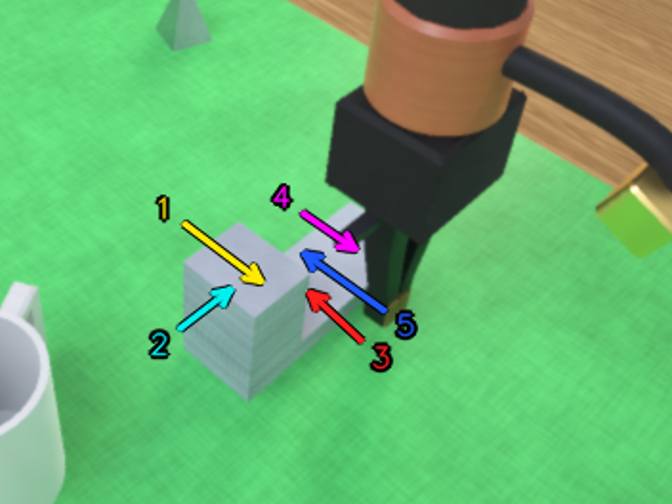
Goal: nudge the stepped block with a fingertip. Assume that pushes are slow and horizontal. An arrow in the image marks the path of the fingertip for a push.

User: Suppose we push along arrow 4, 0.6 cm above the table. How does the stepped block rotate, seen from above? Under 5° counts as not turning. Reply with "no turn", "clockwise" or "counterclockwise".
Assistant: clockwise
